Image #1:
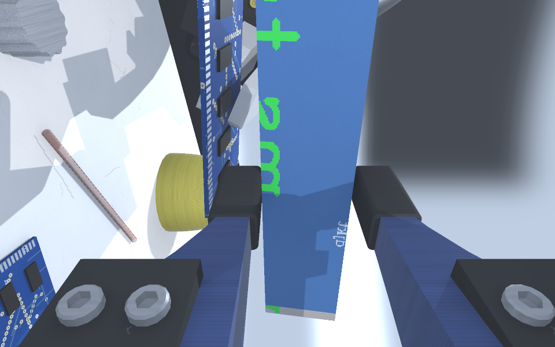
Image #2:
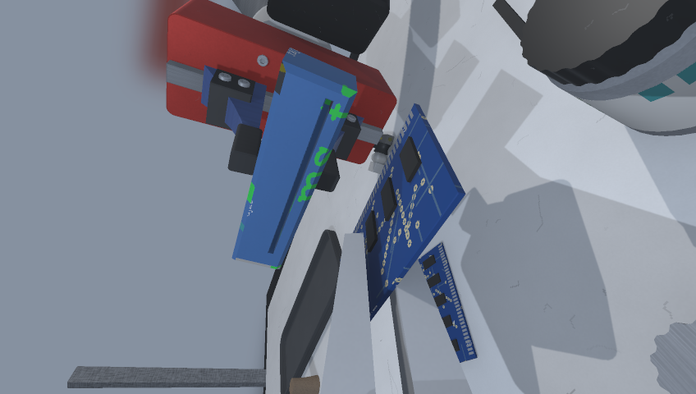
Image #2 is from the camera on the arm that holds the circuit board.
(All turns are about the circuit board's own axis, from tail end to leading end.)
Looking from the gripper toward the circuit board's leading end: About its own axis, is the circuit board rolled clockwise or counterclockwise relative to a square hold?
clockwise
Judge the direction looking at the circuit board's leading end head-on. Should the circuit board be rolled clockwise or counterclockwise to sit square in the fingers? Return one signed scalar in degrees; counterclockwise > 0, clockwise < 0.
-21
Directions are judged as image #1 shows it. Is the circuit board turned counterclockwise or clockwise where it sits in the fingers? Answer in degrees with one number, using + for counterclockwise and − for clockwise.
21
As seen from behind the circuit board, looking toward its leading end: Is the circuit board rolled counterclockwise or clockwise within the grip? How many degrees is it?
clockwise, 21°
